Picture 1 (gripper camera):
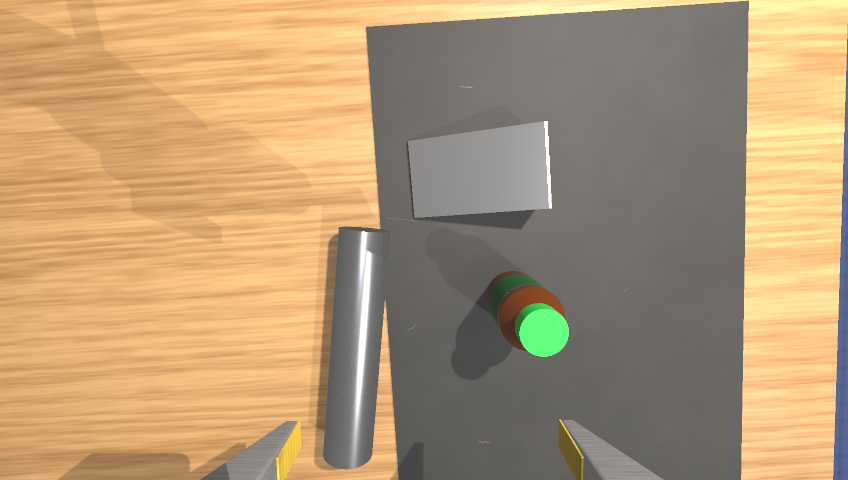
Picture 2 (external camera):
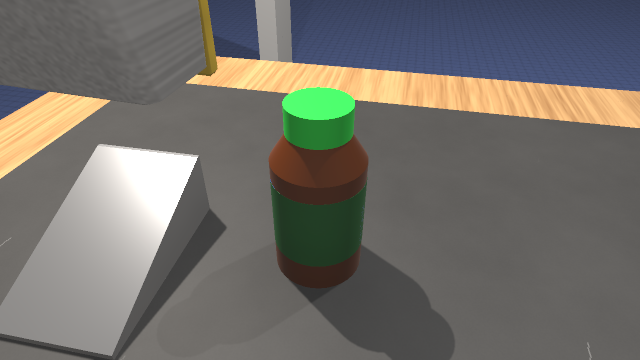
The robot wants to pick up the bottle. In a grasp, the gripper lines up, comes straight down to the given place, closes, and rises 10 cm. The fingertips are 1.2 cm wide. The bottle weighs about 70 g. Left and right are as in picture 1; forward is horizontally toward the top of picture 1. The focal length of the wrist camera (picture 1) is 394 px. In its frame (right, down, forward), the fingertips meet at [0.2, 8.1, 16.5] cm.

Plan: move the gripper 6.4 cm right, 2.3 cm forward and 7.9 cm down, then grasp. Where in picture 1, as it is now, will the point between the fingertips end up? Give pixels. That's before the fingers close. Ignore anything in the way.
[533, 322]

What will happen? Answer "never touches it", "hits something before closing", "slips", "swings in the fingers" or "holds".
holds

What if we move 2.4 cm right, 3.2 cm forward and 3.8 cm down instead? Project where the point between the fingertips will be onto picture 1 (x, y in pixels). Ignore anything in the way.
[475, 329]

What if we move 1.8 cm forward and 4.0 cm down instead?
[428, 354]

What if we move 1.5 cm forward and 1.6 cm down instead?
[429, 382]

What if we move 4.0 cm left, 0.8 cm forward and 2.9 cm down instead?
[346, 382]

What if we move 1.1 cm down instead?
[429, 418]
